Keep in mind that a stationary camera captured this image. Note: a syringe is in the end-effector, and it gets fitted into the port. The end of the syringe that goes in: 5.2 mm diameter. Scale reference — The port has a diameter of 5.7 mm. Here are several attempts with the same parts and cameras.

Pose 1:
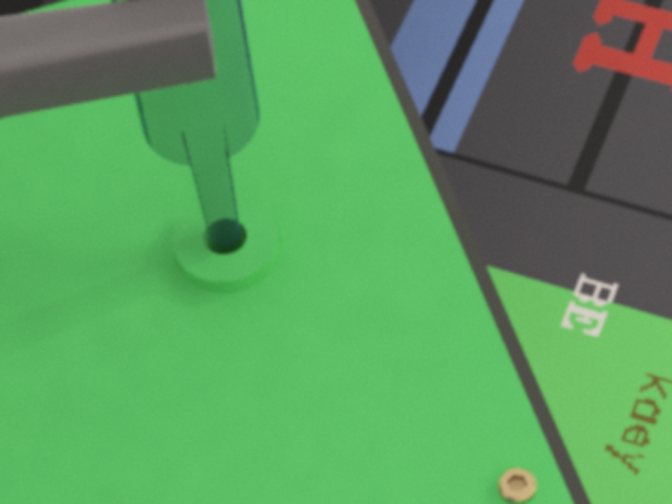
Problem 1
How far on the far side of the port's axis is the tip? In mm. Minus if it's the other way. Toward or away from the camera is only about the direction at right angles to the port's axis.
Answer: 0.0
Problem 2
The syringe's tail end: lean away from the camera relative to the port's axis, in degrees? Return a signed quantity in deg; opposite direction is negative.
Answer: 0.0

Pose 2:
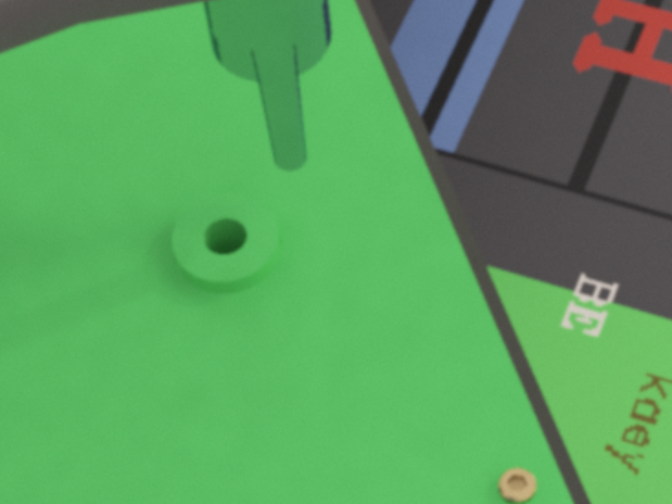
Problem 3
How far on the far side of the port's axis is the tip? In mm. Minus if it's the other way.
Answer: 2.8
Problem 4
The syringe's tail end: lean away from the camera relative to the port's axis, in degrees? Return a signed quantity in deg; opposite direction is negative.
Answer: 0.0

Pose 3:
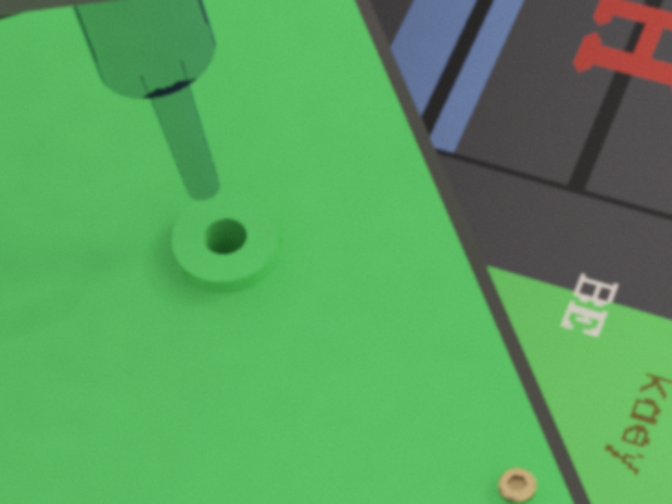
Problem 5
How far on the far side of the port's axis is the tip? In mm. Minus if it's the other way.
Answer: 0.9
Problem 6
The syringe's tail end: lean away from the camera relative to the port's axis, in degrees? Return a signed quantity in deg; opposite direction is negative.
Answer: 6.4
